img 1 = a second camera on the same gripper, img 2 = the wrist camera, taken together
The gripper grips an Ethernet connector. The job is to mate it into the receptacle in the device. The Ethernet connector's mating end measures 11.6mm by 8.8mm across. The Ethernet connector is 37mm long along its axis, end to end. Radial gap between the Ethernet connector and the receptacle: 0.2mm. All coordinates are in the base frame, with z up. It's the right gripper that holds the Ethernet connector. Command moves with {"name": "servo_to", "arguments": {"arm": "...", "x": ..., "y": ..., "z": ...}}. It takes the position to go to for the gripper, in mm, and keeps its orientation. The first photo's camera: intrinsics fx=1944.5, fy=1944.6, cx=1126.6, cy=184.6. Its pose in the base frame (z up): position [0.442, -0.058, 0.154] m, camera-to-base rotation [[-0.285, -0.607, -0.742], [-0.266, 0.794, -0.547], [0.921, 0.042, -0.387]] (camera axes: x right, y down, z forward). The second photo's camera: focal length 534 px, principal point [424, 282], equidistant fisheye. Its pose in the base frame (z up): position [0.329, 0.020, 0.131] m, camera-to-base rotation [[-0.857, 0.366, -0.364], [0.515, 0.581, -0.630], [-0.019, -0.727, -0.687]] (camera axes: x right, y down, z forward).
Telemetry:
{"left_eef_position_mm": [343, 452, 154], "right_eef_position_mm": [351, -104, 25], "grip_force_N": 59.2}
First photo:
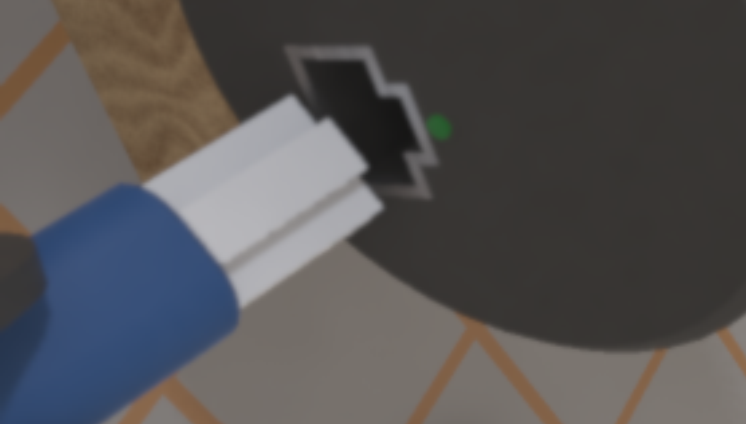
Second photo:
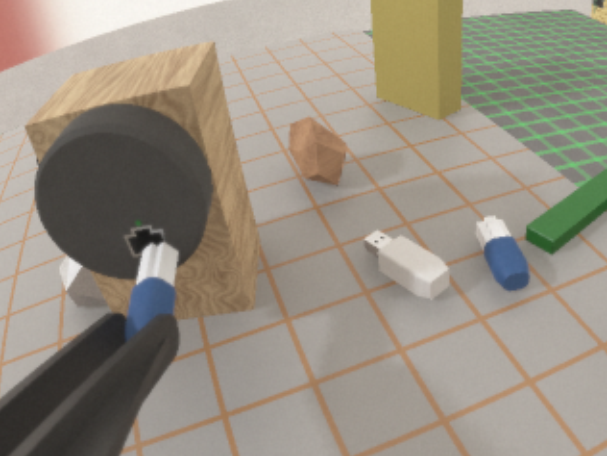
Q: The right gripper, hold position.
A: {"name": "servo_to", "arguments": {"arm": "right", "x": 351, "y": -104, "z": 25}}
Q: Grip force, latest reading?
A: 59.2 N
